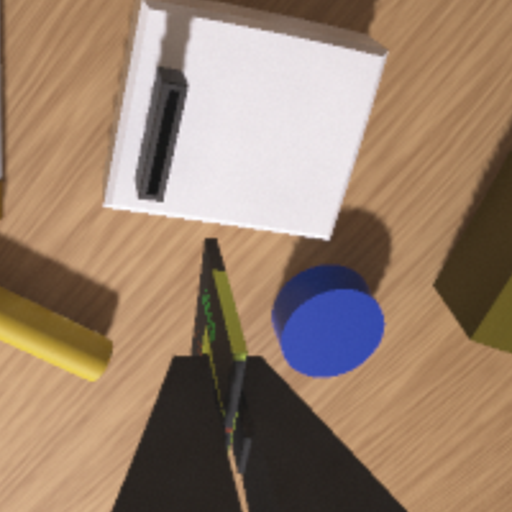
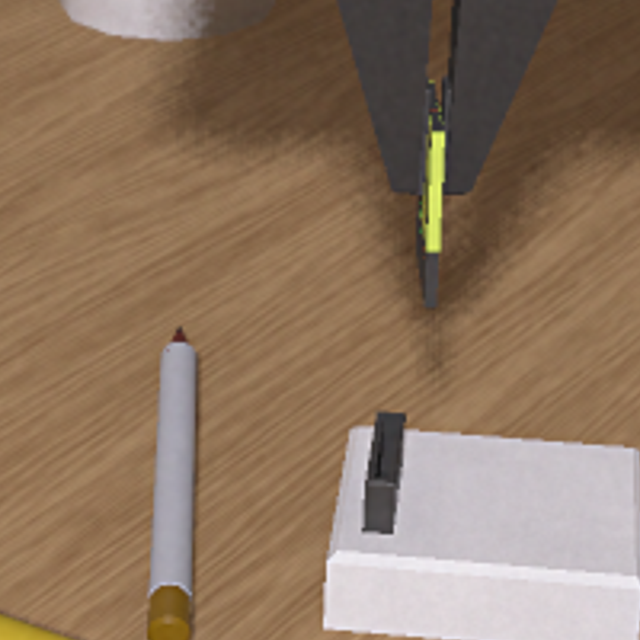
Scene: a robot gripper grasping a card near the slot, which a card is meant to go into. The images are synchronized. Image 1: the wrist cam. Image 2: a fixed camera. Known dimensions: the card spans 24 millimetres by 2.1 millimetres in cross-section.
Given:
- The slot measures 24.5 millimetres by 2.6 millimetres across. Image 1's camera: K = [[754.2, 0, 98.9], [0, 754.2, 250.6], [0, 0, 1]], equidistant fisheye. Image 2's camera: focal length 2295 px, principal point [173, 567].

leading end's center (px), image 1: [203, 298]
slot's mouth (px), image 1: [162, 144]
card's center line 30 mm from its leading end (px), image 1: [226, 412]
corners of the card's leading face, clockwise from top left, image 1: [204, 237], [216, 237], [201, 354], [190, 354]
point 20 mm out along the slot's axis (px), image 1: [172, 182]
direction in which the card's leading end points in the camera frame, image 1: [0.00, -0.48, 0.88]
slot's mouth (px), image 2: [386, 446]
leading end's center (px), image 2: [425, 278]
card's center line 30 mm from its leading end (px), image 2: [432, 117]
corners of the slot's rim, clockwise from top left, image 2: [384, 414], [397, 415], [388, 479], [374, 478]
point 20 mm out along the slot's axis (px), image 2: [391, 353]
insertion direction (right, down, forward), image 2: [0.00, 0.84, 0.55]
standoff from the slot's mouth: 41 mm
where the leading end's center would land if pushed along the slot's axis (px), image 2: [411, 479]
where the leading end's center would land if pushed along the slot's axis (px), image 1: [177, 195]
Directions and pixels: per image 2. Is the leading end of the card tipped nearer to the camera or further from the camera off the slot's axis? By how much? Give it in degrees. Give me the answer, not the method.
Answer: nearer, 1°
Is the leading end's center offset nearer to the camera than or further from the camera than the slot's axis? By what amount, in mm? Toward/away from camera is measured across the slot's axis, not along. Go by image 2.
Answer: nearer, 12 mm
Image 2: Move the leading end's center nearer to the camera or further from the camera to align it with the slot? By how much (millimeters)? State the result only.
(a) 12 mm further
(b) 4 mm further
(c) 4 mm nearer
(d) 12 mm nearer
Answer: a
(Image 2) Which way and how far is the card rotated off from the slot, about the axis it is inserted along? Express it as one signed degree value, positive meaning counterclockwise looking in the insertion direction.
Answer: +7°
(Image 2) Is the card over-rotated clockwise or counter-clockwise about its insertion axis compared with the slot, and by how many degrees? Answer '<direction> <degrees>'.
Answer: counter-clockwise 7
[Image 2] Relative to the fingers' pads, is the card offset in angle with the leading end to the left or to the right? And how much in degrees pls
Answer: right, 1°
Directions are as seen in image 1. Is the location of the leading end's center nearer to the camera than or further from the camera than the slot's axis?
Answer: further
